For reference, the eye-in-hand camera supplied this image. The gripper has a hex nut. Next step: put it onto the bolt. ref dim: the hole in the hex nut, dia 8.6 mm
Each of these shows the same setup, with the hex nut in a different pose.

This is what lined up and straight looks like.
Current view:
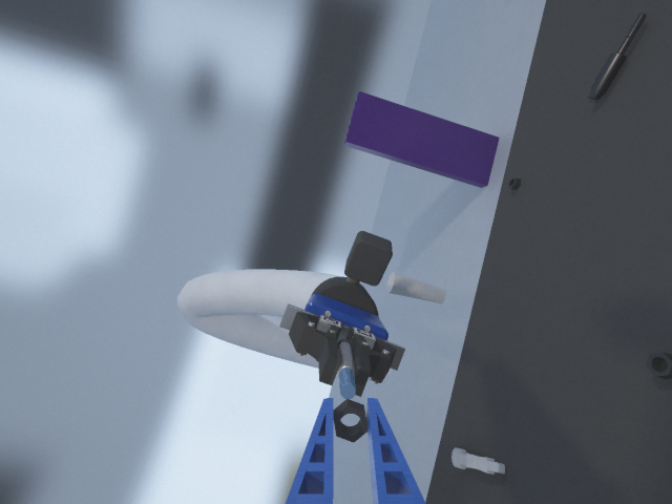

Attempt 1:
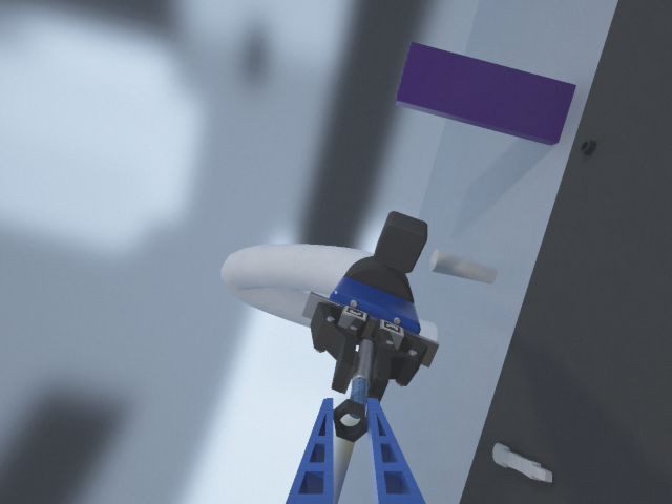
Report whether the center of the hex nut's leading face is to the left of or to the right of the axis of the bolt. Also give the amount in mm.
left, 2.2 mm
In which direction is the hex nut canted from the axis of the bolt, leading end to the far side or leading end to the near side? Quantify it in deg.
far side, 7 degrees
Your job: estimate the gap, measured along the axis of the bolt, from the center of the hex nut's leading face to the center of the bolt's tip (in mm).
4.2 mm

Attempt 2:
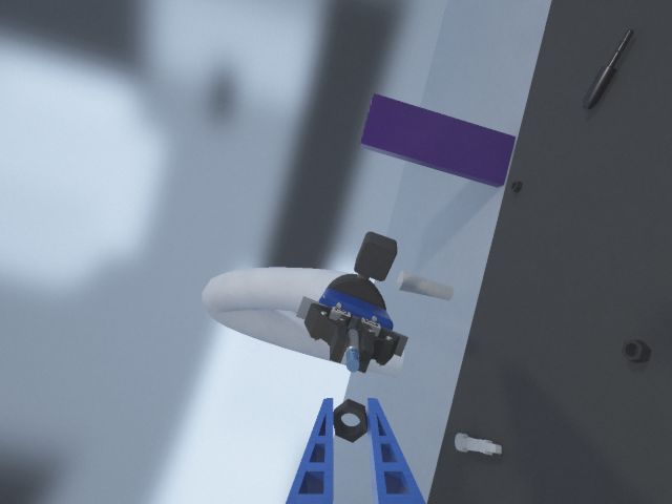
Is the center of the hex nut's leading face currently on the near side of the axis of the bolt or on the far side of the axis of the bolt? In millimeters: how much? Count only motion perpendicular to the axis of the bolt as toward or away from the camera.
far side, 1.0 mm
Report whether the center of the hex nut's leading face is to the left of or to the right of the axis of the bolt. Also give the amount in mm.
left, 0.8 mm
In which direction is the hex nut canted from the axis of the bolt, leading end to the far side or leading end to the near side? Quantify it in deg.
0 degrees
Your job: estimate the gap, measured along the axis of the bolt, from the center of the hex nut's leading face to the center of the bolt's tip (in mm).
57.4 mm

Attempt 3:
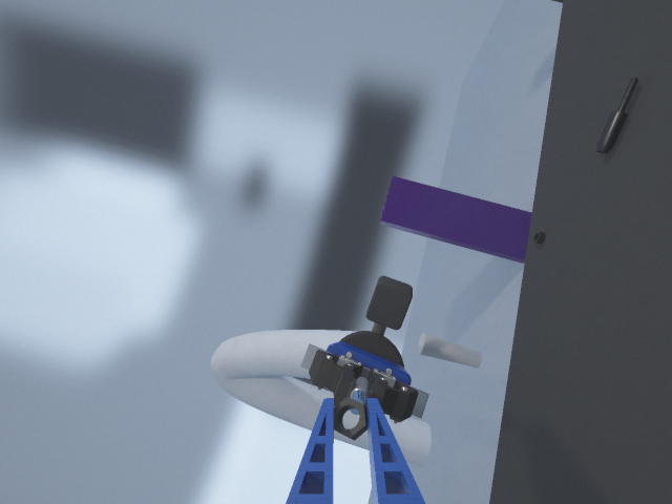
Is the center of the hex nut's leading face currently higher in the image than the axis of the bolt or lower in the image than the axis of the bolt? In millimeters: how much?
higher, 0.3 mm
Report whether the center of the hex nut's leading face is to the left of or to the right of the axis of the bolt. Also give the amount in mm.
0.0 mm
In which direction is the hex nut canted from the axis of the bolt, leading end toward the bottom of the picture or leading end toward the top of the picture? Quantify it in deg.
down, 23 degrees
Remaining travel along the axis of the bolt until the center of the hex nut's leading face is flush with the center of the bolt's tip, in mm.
Can't tell exactly from nearly end-on: probably 22 to 42 mm. A side view would settle it.

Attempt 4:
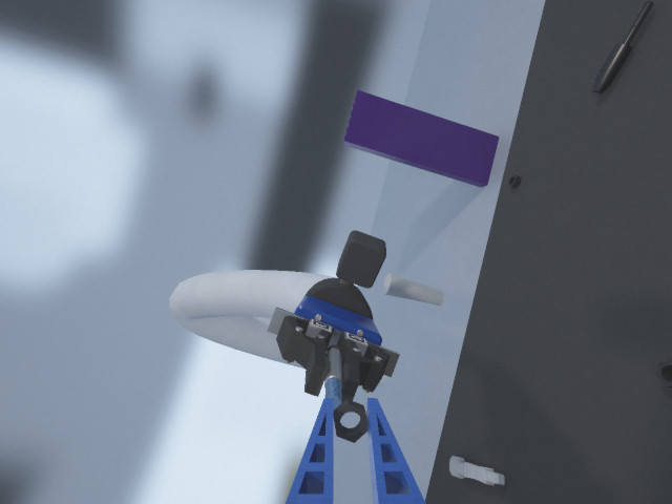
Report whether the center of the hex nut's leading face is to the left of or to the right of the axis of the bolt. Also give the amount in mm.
right, 6.9 mm
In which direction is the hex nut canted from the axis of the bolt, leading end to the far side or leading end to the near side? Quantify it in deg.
far side, 7 degrees
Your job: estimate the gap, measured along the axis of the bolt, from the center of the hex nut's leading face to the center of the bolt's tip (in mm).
10.9 mm

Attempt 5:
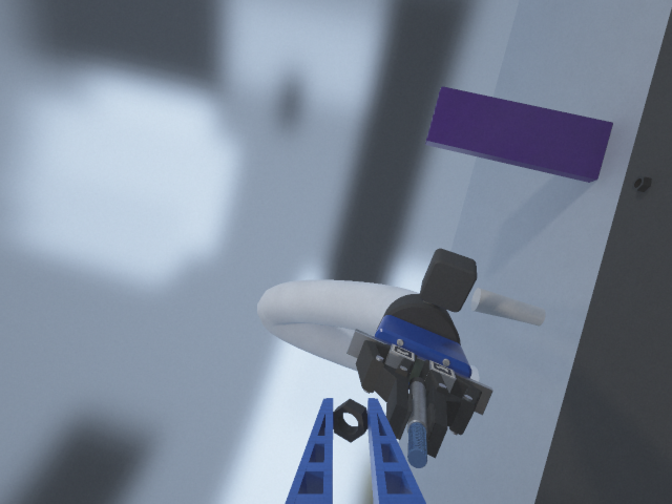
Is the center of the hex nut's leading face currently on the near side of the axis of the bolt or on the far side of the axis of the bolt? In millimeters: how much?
near side, 10.3 mm
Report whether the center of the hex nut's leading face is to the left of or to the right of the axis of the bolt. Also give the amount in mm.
left, 27.9 mm
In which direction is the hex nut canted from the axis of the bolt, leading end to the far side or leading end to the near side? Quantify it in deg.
near side, 2 degrees
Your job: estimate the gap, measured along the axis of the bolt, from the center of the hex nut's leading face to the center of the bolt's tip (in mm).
1.0 mm

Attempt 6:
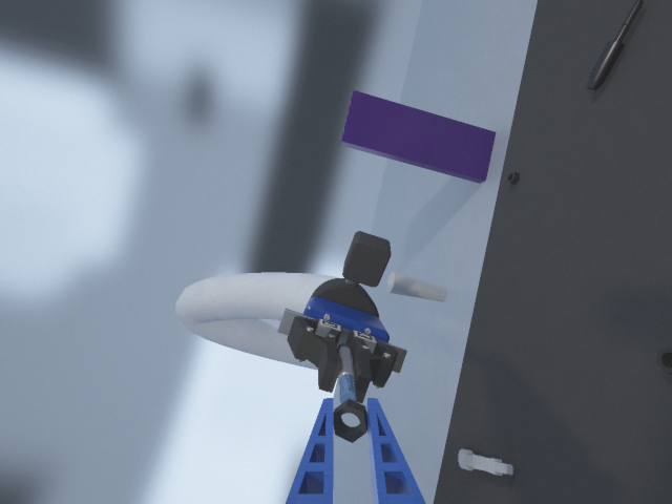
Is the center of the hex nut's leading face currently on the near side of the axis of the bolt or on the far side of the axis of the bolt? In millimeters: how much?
near side, 1.0 mm
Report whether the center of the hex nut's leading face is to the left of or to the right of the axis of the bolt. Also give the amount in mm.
right, 0.9 mm
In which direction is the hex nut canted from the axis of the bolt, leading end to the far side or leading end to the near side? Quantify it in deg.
far side, 3 degrees
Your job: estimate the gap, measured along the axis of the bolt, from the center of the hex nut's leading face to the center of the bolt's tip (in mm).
17.6 mm

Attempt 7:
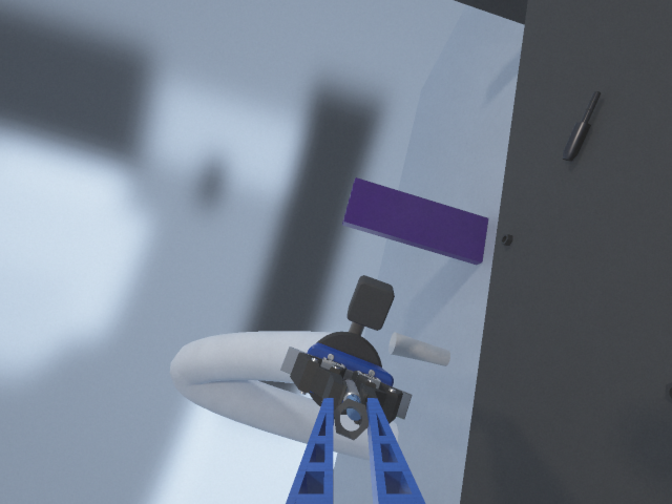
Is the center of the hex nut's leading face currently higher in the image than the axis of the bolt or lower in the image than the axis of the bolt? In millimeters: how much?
higher, 0.9 mm
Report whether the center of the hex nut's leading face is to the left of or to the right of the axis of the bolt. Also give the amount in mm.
left, 3.2 mm
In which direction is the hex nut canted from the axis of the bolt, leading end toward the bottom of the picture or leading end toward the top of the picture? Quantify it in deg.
down, 18 degrees
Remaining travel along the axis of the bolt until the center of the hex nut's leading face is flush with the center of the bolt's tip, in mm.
Can't tell exactly from nearly end-on: probably 14 to 32 mm. A side view would settle it.
